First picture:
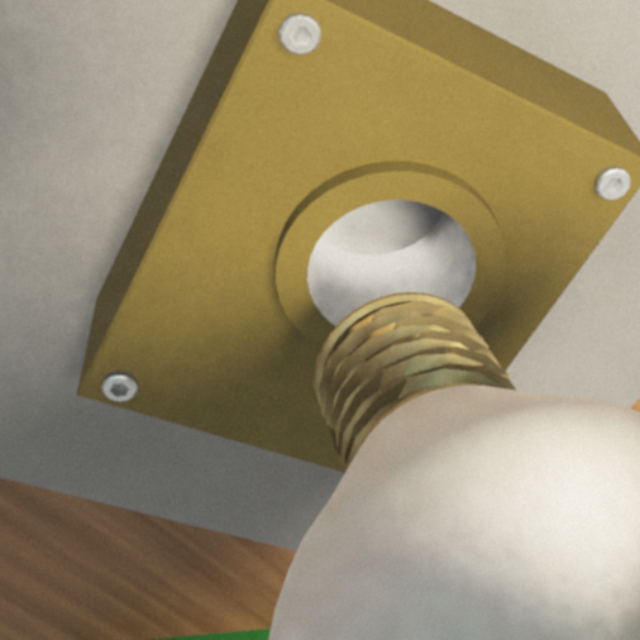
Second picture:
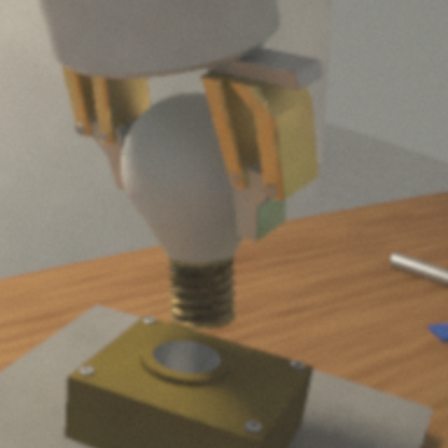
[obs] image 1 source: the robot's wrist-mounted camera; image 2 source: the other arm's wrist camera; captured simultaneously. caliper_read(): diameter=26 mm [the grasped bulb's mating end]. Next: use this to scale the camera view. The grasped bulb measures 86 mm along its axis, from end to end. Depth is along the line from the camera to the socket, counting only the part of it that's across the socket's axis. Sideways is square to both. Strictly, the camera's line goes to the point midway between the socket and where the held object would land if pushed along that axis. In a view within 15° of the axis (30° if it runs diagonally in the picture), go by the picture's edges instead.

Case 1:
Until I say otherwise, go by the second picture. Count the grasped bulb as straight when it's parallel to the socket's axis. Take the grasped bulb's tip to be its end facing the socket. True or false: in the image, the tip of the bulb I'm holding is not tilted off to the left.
True
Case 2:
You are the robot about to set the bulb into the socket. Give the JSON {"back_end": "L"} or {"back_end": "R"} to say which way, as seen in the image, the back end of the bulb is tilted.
{"back_end": "L"}
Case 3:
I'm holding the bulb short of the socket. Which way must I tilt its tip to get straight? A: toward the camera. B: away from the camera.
B
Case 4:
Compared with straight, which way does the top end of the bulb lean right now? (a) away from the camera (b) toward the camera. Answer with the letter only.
a
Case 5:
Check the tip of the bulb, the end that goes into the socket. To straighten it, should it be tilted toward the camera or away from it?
Away from it
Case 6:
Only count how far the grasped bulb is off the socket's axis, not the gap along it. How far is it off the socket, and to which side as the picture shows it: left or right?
5 mm to the right
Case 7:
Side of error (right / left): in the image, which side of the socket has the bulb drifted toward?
Right
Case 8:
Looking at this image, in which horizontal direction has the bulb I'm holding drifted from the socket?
To the right.
